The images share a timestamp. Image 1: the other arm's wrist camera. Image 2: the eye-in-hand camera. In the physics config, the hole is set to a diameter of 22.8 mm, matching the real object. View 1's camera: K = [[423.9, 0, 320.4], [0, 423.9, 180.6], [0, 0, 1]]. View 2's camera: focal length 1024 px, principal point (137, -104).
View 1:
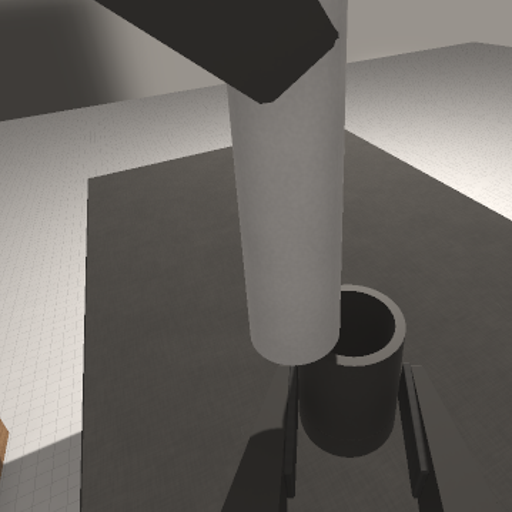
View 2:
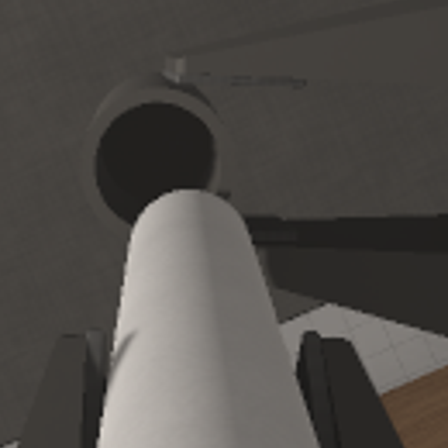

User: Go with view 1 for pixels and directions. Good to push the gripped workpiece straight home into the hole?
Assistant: Not yet. Move the gripped workpiece 13.7 mm to the right and 6.3 mm away from the viewer. Then slide it straight in.
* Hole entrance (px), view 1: (350, 320)
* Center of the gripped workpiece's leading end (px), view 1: (295, 329)
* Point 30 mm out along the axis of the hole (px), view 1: (354, 221)
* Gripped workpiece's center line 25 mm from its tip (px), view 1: (292, 241)
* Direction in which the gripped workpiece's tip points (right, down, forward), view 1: [0.00, 0.90, 0.43]
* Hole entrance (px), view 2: (157, 166)
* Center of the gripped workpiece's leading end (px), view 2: (190, 251)
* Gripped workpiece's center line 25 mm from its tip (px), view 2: (193, 293)
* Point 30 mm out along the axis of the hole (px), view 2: (159, 199)
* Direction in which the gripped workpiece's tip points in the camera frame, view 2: [0.03, 0.09, 1.00]
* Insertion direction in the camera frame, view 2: [0.01, 0.09, 1.00]
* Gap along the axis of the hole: 3.5 mm
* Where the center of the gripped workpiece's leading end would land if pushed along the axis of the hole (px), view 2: (189, 246)
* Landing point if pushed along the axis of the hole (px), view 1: (295, 339)

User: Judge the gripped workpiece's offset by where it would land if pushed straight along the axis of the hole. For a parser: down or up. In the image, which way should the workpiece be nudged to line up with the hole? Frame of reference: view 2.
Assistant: up

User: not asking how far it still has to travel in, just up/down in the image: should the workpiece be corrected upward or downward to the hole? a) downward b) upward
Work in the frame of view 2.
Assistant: b
